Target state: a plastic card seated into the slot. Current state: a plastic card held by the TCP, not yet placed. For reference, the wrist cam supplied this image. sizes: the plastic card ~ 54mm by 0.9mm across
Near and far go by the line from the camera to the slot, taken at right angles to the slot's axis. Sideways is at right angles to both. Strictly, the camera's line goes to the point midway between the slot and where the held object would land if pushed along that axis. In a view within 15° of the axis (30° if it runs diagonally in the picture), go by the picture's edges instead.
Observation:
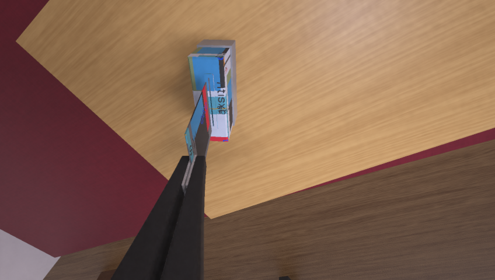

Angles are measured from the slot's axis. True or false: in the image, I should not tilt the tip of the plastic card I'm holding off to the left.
True
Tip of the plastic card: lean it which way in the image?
Right
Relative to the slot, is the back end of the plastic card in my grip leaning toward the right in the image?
Yes
